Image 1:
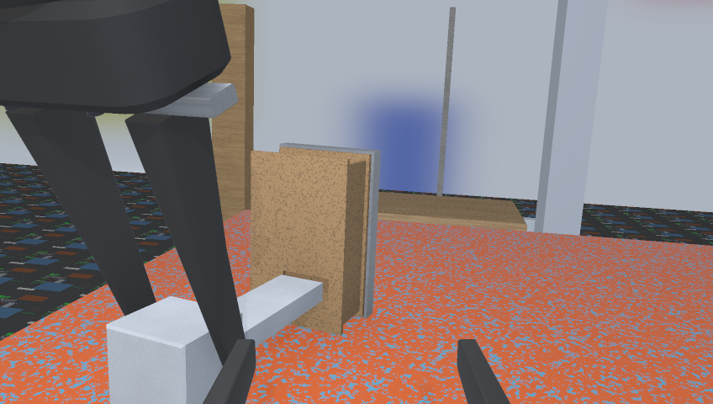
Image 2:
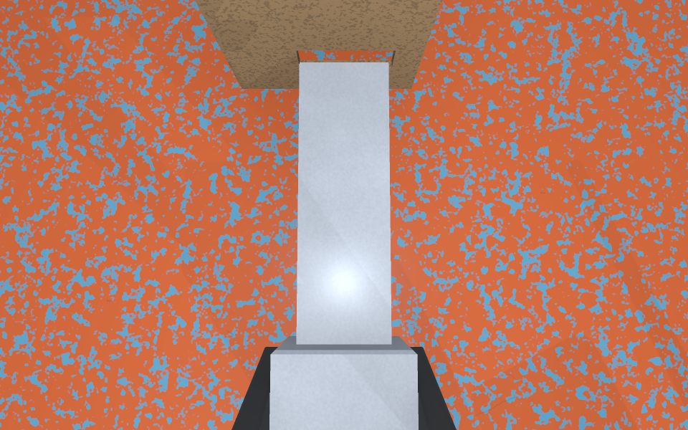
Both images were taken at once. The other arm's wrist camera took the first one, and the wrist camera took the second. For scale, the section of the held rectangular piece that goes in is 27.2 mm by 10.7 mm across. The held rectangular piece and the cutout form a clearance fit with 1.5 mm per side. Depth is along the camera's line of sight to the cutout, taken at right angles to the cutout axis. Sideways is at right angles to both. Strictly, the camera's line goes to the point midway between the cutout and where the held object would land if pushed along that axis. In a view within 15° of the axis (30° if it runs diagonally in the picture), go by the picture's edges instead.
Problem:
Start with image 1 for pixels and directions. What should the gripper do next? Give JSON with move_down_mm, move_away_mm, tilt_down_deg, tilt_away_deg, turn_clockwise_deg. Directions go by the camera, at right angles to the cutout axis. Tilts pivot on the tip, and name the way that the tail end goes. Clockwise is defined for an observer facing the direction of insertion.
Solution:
{"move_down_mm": 0.2, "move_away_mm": -0.6, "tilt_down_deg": 0, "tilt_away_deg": 0, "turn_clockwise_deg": 0}
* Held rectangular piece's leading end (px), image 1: [301, 287]
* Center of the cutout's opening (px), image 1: [305, 285]
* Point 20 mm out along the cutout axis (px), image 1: [287, 296]
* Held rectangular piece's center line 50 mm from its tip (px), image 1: [251, 317]
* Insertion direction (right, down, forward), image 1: [0.40, -0.16, 0.90]
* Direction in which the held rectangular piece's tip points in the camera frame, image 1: [0.40, -0.16, 0.90]
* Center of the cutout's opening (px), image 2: [345, 59]
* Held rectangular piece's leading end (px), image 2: [344, 69]
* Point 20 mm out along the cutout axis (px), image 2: [345, 121]
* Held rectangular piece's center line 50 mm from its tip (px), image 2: [344, 227]
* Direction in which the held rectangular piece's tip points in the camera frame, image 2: [0.00, -0.99, 0.12]
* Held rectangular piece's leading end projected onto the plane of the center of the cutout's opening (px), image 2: [344, 60]
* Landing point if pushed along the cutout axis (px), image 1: [304, 285]
